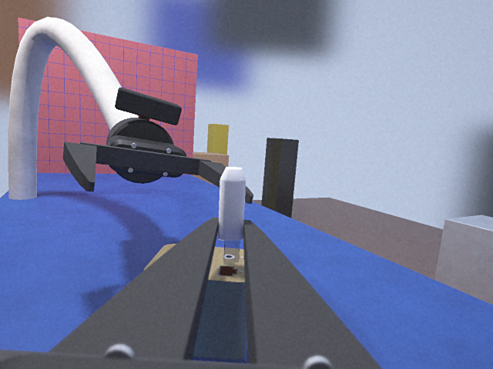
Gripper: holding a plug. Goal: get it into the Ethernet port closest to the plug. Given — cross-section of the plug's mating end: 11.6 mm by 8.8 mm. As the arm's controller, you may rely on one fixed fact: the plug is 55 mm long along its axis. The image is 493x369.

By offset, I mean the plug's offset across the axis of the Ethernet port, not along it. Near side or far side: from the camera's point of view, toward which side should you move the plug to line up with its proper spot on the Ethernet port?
Near side
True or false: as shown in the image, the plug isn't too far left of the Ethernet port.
True
